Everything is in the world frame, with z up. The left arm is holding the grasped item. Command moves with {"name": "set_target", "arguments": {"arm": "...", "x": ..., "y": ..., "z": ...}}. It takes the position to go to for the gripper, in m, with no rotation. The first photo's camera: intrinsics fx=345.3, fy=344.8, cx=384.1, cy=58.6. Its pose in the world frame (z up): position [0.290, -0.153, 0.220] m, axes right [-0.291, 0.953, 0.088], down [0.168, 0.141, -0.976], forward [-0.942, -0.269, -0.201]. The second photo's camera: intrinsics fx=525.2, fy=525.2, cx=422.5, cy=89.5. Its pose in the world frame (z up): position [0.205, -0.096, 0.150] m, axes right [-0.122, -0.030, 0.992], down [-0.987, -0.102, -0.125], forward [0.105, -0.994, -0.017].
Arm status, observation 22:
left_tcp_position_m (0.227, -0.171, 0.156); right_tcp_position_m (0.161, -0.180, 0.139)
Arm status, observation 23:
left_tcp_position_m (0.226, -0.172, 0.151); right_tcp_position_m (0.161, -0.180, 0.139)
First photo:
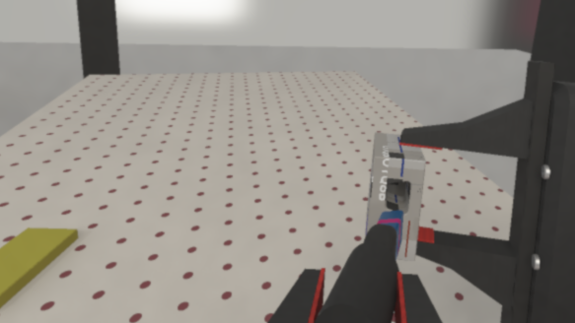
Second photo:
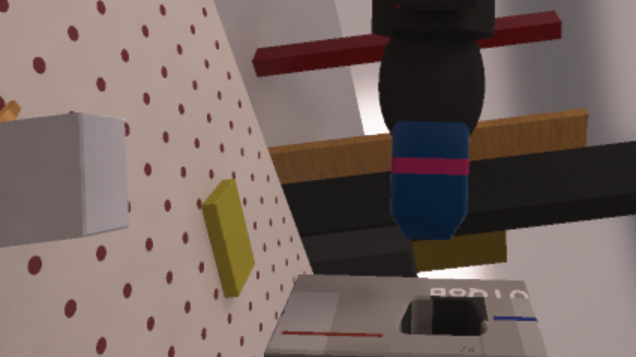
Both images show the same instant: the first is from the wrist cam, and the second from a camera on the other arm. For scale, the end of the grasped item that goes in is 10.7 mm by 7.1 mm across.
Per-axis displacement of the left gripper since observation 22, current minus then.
(-0.001, -0.001, -0.005)
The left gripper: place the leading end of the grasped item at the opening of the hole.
{"name": "set_target", "arguments": {"arm": "left", "x": 0.214, "y": -0.174, "z": 0.152}}
